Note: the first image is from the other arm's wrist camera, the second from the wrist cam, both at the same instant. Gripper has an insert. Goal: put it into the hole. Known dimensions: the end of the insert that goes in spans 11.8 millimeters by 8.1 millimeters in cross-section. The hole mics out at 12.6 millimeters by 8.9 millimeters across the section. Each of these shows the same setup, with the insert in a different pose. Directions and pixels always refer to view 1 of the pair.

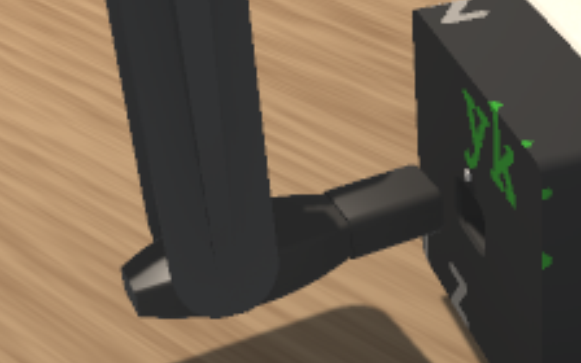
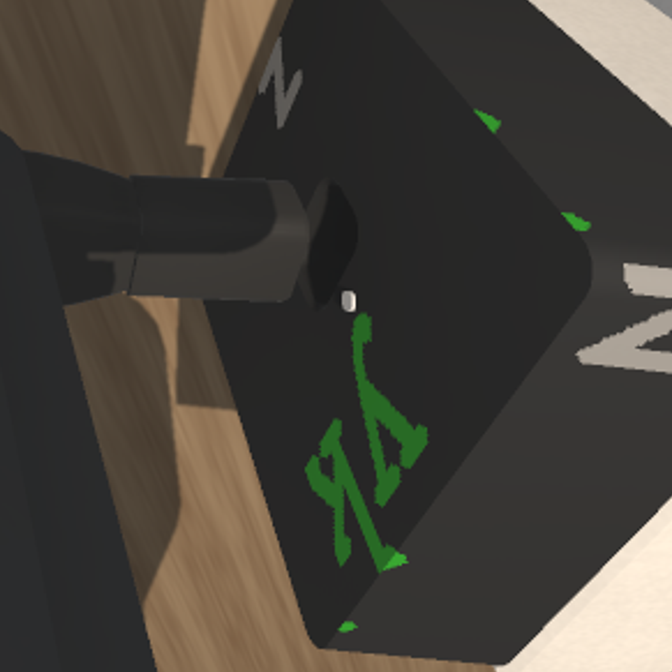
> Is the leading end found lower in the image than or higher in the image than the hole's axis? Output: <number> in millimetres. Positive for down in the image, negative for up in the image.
-4.5
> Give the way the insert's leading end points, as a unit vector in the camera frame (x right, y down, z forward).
[0.92, -0.25, 0.31]

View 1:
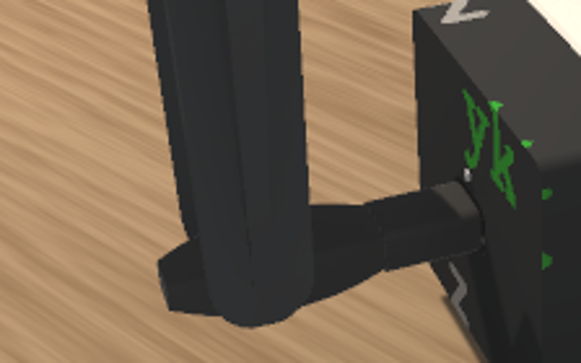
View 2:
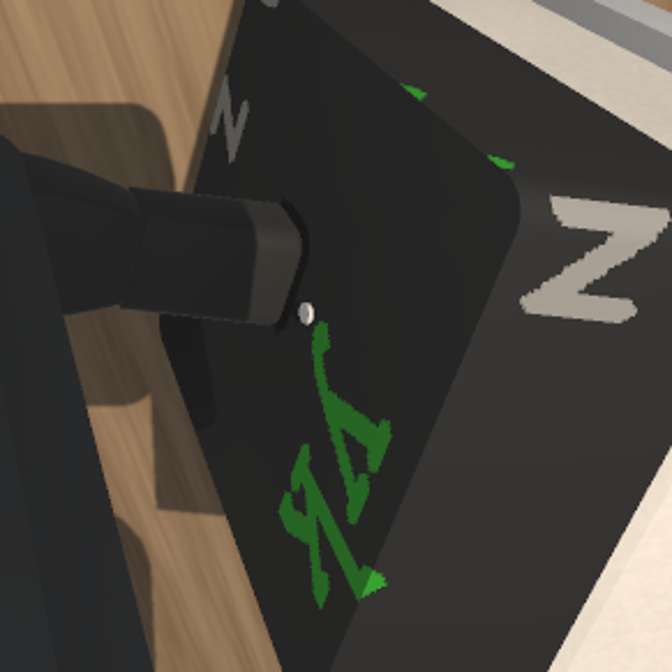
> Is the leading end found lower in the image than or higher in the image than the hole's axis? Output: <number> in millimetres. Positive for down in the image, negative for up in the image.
0.0
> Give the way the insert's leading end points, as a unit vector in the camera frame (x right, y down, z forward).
[0.96, -0.19, 0.22]
